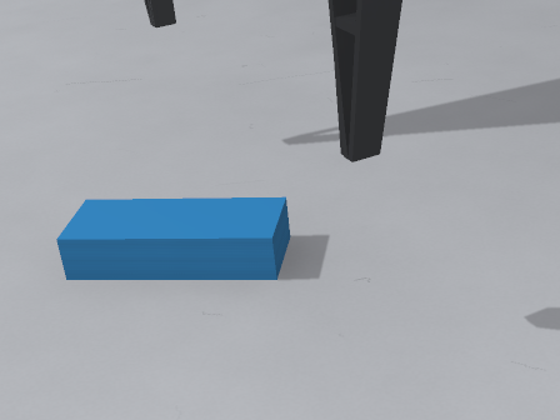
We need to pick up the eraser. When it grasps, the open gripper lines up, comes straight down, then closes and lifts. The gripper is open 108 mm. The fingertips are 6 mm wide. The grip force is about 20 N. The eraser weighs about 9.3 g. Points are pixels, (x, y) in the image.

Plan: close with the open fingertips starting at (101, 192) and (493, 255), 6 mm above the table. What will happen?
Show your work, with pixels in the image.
Way in: clear.
The fingers overlap it by 6 mm from their tips.
They only catch its edge, so the first finger pushes it aside.
Answer: A finger catches its edge, and pushes it aside.
